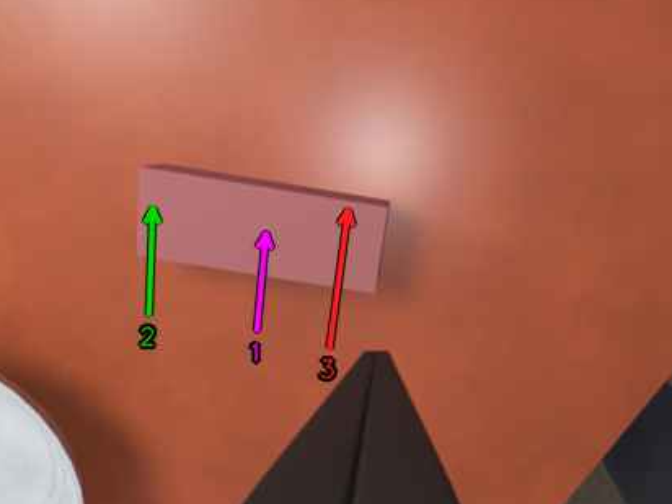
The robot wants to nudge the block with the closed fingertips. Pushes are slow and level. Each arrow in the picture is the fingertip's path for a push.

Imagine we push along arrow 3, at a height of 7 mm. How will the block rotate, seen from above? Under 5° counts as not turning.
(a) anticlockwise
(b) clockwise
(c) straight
a
